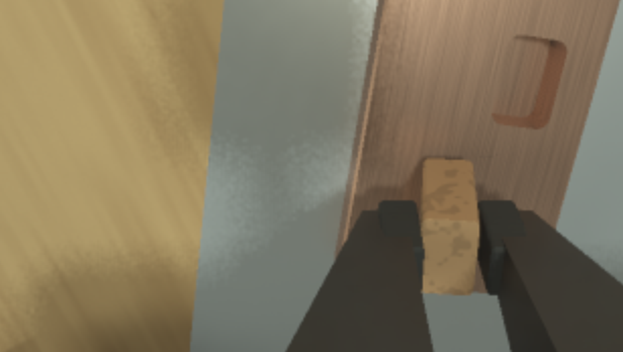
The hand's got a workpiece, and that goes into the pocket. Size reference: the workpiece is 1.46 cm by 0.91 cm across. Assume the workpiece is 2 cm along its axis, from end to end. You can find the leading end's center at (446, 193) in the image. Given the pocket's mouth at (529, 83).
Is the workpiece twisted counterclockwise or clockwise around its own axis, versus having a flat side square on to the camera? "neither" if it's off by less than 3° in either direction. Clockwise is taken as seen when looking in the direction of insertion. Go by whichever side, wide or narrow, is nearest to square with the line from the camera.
clockwise
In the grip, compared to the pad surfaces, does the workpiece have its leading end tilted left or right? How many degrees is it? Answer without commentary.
7° right
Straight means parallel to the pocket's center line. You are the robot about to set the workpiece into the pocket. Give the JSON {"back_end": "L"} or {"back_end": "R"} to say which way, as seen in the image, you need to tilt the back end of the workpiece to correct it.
{"back_end": "R"}
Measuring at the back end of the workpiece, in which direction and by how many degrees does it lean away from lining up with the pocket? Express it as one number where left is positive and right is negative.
+11°
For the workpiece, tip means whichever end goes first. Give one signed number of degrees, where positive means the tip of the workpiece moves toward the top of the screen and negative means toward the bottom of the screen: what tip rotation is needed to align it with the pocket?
-9
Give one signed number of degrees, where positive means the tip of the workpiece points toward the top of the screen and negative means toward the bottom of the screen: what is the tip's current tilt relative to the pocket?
9
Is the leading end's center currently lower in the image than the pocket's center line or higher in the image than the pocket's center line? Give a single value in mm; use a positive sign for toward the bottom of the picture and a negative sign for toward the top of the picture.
20.2
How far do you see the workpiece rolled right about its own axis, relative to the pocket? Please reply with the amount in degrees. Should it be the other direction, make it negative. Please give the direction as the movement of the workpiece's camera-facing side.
-9
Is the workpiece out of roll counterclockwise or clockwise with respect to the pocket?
counterclockwise
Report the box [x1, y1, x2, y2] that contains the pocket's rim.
[489, 32, 570, 130]
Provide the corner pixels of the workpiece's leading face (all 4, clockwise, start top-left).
(423, 158), (473, 160), (467, 227), (420, 224)
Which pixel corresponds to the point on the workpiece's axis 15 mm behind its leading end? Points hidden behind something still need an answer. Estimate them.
(447, 239)
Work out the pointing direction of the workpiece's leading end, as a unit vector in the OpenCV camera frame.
[0.12, -0.46, 0.88]
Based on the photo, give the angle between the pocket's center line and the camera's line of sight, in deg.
23
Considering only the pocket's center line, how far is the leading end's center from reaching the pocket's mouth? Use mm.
3.2 mm
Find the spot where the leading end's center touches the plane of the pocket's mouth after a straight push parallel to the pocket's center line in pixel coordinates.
(442, 187)
